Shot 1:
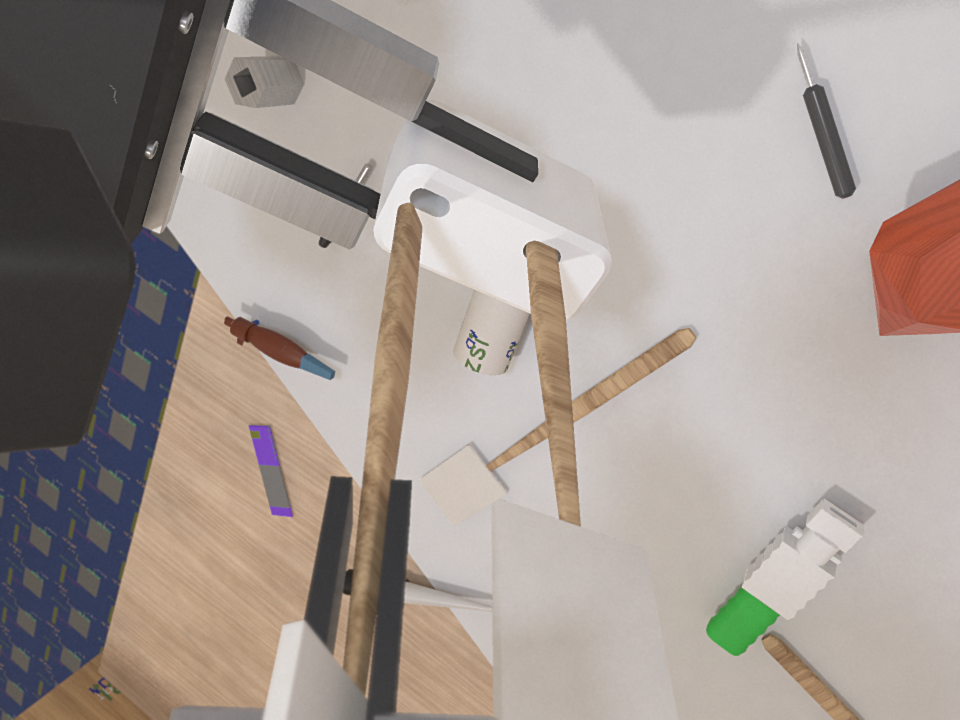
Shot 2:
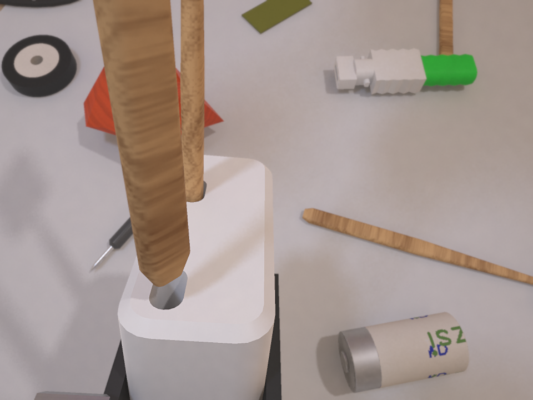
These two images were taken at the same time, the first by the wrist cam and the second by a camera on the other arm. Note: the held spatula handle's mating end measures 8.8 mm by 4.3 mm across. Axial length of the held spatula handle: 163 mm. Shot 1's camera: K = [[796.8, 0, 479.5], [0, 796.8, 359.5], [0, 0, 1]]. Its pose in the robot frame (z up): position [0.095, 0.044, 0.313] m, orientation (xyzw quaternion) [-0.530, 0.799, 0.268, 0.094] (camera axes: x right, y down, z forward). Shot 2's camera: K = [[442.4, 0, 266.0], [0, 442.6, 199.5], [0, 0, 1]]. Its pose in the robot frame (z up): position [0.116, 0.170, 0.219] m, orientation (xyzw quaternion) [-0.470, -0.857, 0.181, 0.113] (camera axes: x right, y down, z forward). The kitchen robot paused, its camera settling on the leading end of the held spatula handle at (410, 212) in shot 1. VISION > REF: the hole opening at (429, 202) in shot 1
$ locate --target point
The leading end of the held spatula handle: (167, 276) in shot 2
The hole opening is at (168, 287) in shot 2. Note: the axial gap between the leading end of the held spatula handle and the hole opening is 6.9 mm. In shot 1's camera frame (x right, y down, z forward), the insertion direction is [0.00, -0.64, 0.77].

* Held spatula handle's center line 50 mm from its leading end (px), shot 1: (396, 331)
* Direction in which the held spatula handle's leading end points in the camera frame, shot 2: [-0.04, 0.82, 0.57]
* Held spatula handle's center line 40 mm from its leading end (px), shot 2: (135, 19)
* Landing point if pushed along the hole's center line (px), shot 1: (412, 198)
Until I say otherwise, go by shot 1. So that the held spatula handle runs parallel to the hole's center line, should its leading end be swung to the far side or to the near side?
Near side
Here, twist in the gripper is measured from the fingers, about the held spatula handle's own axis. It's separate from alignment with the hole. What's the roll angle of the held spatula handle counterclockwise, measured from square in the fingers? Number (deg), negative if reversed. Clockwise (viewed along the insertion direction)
24
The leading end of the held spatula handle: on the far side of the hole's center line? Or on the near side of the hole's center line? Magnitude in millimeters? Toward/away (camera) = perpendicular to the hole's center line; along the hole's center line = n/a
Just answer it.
Near side, 0.6 mm
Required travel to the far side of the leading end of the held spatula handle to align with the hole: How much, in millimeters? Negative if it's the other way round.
0.6
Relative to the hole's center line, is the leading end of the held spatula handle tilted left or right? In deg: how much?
Left, 1 deg
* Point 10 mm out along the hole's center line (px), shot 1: (427, 223)
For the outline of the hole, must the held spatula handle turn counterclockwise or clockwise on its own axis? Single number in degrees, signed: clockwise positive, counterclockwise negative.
-44
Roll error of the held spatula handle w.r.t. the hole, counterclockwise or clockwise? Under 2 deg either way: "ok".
Clockwise
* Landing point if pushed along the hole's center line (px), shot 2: (168, 305)
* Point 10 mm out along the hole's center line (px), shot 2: (166, 245)
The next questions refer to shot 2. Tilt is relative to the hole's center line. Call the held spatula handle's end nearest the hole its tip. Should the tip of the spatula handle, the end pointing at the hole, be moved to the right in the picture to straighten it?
No
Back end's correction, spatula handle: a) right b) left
a
